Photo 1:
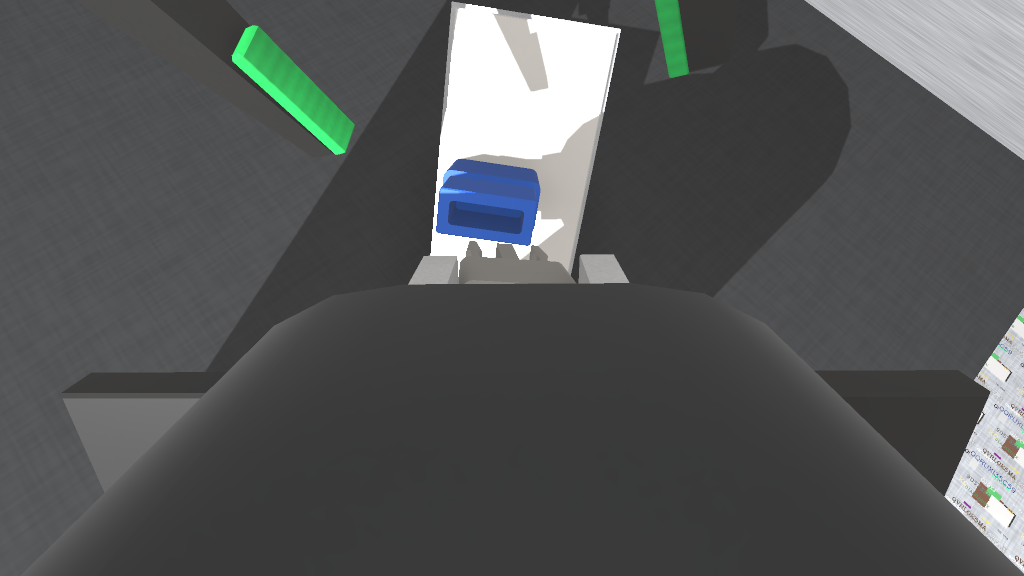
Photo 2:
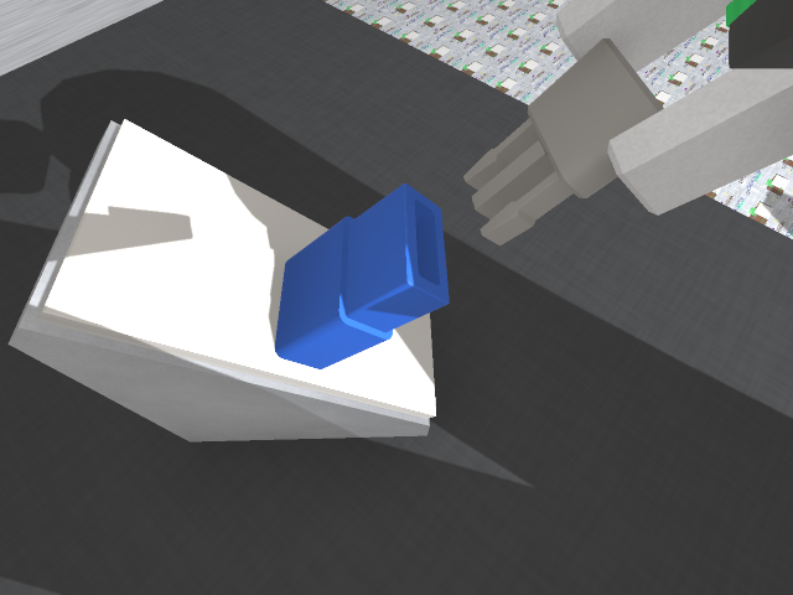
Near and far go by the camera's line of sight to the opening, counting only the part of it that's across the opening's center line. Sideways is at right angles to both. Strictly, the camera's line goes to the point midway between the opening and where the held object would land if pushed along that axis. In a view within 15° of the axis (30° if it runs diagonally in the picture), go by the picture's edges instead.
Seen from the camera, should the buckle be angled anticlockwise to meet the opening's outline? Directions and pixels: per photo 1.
No
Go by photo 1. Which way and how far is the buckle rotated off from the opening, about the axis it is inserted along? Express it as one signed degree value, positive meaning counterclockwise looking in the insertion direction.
+2°
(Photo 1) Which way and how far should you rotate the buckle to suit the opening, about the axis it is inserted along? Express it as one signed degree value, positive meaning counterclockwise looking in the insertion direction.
-2°
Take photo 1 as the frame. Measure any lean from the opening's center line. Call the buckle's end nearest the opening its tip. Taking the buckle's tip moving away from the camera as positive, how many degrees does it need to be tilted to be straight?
-4°
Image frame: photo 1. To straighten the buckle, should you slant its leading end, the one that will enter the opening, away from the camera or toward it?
toward
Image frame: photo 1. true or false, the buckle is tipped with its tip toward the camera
false
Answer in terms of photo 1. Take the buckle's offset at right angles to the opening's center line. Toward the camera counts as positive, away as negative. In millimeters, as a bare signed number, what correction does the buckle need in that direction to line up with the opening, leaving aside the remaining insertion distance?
7.3
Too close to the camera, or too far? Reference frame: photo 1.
Too far.
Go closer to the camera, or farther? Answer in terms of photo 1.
Closer.
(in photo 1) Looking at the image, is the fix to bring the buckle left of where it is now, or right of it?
The fix is to bring it left.
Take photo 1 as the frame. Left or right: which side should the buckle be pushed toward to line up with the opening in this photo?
left
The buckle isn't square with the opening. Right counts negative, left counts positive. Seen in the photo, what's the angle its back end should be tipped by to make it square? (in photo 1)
7°
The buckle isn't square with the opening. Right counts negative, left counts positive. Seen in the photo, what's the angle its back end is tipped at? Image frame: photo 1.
-7°
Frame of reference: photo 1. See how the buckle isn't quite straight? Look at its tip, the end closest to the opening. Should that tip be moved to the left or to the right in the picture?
Right
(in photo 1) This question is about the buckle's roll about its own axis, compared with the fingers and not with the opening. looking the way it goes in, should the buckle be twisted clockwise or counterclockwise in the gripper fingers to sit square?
counterclockwise
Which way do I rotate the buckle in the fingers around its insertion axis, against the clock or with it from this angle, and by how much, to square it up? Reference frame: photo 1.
Against the clock, 6°
